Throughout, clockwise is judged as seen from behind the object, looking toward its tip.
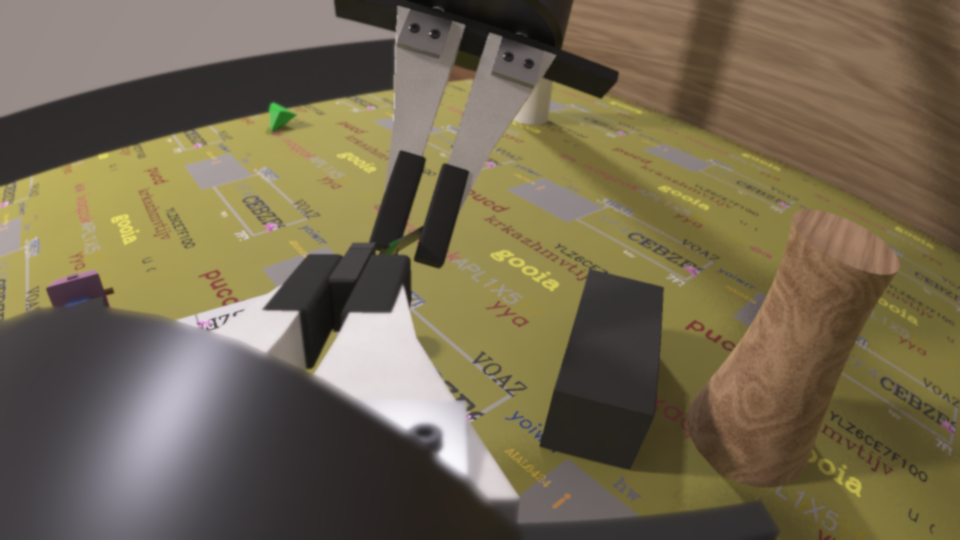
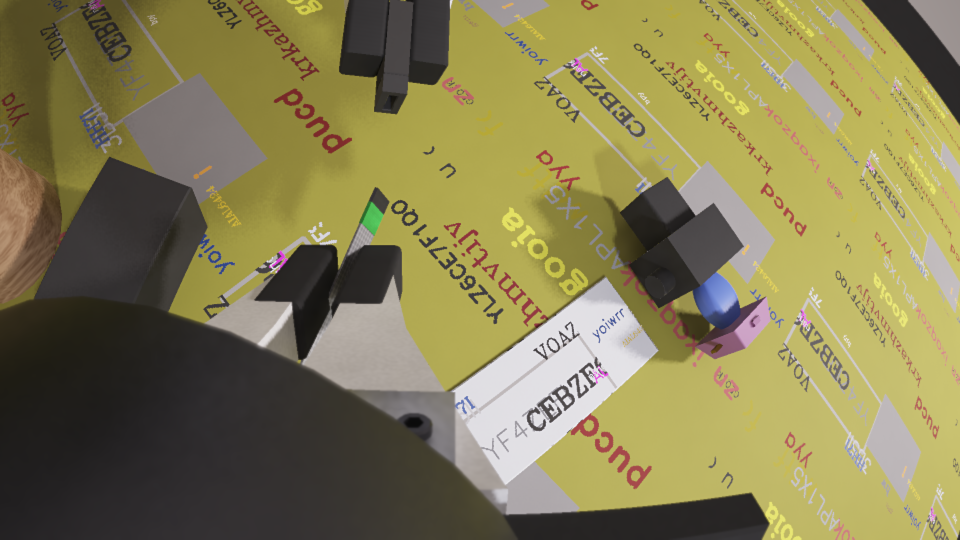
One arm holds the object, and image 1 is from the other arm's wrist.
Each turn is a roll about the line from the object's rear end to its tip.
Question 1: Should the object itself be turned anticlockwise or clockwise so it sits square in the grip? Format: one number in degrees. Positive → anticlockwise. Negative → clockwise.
-16.2
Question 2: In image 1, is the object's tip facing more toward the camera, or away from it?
Toward
